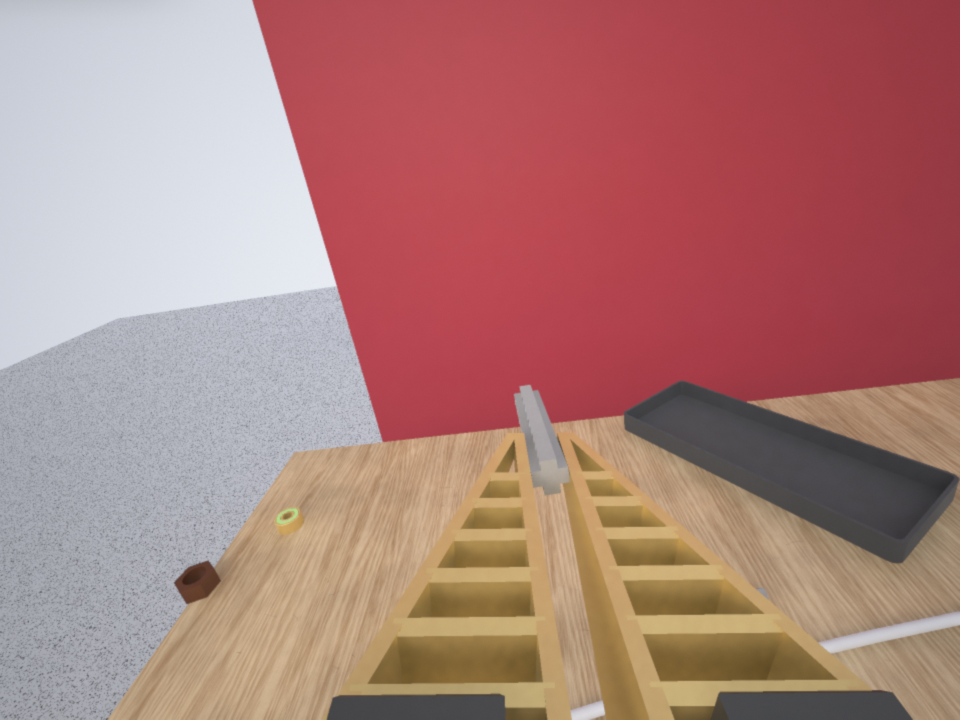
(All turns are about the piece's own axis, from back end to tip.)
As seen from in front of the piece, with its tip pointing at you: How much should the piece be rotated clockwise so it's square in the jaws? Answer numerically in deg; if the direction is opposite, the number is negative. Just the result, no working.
-8.3
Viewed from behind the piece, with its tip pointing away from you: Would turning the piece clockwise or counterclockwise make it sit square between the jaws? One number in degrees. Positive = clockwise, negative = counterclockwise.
8.3
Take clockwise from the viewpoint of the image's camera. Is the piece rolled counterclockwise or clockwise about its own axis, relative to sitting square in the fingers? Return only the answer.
Counterclockwise
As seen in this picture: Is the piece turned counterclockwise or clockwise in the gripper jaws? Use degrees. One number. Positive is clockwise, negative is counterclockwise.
-8.3
